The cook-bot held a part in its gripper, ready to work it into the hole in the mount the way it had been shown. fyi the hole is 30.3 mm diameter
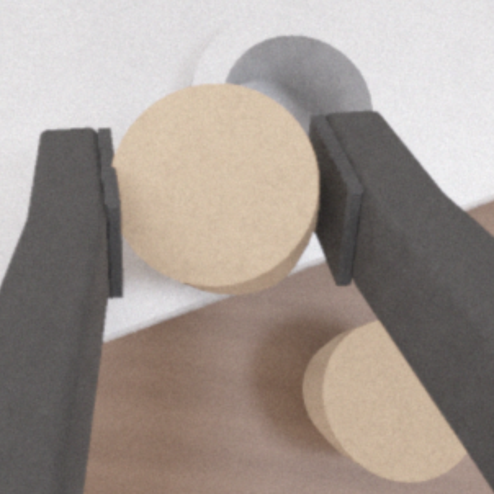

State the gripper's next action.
Tilt the part's upper end 16° right and 4° down in the image, pivoting on its leading end. Move the part 15.2 mm right and 25.3 mm up in the image. Then push it straight in.
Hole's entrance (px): [297, 104]
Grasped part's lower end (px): [237, 223]
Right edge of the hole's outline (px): [372, 104]
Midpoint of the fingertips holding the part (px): [208, 165]
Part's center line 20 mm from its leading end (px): [221, 198]
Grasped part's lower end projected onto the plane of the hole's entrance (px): [229, 230]
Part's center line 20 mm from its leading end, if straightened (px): [257, 205]
